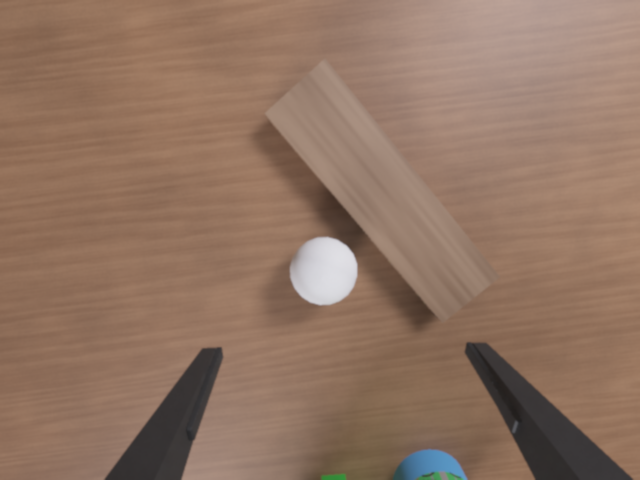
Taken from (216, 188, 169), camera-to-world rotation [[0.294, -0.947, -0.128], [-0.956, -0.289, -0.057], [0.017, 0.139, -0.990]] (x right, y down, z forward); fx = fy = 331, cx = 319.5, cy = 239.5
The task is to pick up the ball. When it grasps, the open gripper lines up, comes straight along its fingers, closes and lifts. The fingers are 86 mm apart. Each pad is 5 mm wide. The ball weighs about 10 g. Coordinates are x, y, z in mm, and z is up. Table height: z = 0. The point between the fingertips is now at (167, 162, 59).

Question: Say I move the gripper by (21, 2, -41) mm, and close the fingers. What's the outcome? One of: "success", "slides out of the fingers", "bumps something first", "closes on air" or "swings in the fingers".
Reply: success

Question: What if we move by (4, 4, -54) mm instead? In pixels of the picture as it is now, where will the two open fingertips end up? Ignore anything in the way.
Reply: (246, 292) and (414, 289)

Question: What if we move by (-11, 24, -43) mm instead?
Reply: (193, 317) and (371, 314)
